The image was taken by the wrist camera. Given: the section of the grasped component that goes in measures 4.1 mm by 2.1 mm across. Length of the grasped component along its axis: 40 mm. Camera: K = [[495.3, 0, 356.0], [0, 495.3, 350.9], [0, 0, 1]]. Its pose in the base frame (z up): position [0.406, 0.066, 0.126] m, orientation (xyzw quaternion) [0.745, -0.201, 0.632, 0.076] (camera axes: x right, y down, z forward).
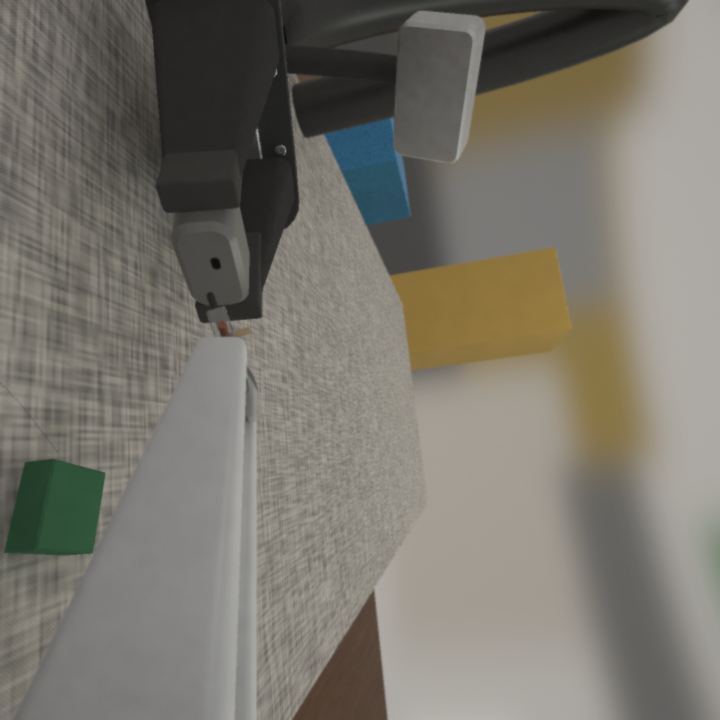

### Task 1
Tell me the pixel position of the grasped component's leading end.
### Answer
[210, 296]
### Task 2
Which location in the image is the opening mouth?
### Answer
[215, 263]
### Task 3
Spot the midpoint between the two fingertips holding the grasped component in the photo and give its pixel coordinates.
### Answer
[230, 362]
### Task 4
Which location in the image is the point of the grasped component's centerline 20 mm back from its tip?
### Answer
[230, 353]
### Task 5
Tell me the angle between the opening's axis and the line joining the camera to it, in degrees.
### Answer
42
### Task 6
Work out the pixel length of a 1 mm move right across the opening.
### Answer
3.6
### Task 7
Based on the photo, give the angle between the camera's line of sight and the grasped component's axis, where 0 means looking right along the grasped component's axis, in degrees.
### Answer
48
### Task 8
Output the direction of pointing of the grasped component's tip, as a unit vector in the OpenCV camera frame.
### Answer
[-0.40, -0.77, 0.50]
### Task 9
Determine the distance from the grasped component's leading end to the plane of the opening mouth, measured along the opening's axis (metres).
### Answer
0.013
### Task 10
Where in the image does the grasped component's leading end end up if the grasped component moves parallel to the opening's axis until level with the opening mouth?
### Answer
[213, 263]
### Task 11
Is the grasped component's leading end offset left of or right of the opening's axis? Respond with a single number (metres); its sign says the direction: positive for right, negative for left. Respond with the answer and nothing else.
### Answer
-0.001
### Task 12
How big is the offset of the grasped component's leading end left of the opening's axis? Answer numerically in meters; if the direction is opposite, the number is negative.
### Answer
0.001
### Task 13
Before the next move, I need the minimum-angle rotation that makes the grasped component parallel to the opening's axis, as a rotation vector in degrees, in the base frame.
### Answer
[7, -14, -9]
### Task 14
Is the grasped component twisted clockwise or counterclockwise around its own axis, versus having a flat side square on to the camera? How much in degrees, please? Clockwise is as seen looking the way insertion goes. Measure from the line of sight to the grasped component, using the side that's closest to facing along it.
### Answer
2 deg clockwise
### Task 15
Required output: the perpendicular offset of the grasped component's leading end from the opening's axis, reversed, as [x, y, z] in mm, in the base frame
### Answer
[0.1, -0.1, 0.6]
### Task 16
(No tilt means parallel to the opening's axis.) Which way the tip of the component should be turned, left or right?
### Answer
It should be turned to the right.
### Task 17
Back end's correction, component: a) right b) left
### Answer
b
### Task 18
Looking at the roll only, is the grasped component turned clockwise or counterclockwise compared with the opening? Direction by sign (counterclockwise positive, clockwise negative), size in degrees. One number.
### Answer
-2
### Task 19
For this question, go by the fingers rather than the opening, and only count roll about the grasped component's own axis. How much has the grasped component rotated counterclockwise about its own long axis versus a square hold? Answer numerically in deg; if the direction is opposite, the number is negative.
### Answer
0
